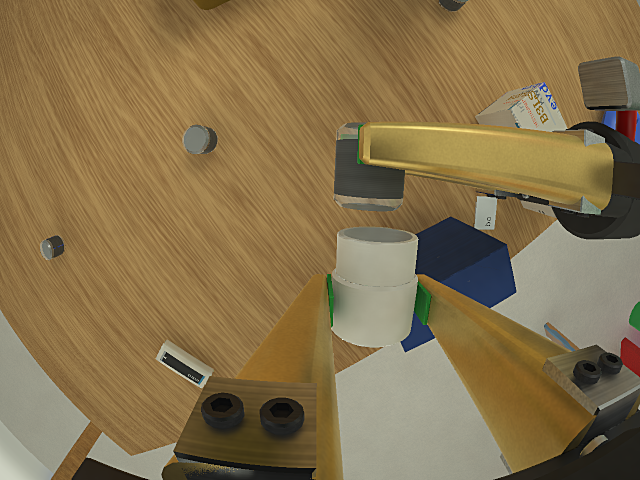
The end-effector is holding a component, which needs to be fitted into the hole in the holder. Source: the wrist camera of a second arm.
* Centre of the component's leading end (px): (367, 206)
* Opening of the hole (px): (377, 234)
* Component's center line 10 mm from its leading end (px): (369, 177)
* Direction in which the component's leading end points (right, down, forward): [-0.04, 0.97, 0.24]
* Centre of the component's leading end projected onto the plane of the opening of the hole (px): (366, 236)
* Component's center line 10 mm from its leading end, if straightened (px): (368, 177)
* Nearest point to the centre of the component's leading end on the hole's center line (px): (379, 205)
